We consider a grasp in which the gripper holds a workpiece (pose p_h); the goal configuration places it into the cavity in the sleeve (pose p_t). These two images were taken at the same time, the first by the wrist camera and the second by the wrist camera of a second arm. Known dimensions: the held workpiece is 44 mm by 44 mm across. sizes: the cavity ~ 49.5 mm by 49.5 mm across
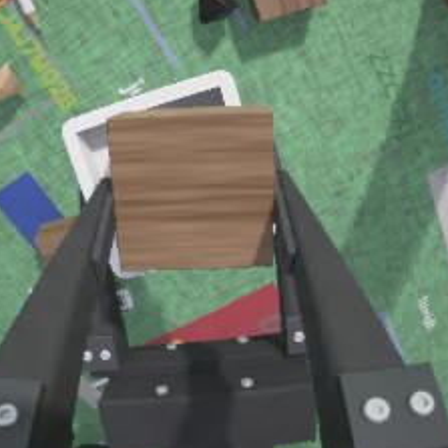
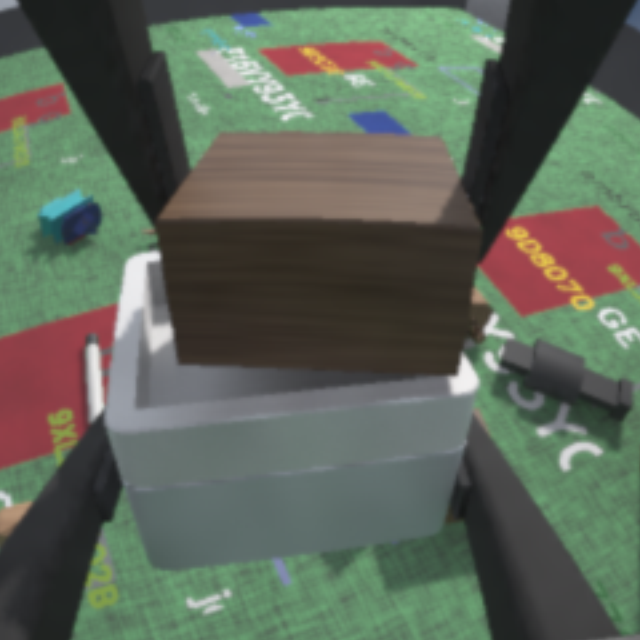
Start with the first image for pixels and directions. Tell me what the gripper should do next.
Turn the workpiece 15° anticlockwise, as seen from its back end. Move the workpiece 8.8 mm to the left and 2.1 mm toward the bottom of the picture. Then guide it straight in.
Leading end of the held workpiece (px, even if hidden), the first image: (195, 175)
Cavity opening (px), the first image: (169, 180)
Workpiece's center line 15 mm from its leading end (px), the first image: (194, 186)
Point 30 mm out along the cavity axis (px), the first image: (160, 204)
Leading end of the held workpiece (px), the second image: (324, 298)
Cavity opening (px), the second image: (275, 307)
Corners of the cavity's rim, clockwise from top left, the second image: (146, 261), (370, 241), (450, 375), (134, 409)
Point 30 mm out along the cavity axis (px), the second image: (270, 149)
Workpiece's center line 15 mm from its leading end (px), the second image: (324, 223)
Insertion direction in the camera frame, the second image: [0.01, 0.74, 0.67]
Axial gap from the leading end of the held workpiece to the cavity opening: 1.4 mm
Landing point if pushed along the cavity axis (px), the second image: (324, 305)
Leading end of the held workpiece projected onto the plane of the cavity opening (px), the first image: (196, 174)
